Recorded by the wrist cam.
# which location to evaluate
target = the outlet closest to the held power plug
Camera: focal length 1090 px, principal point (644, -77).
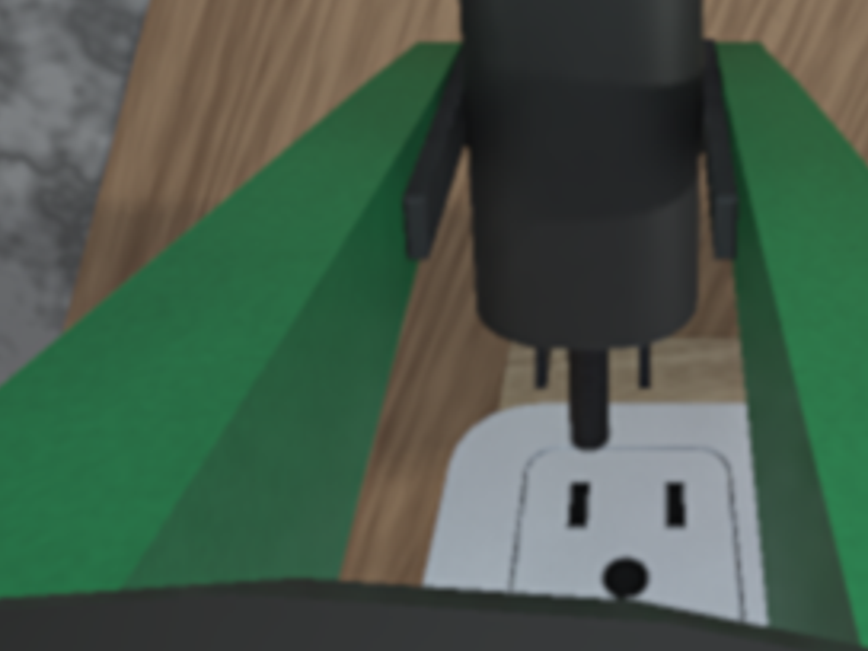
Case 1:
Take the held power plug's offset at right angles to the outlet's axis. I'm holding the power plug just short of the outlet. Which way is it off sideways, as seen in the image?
Left.
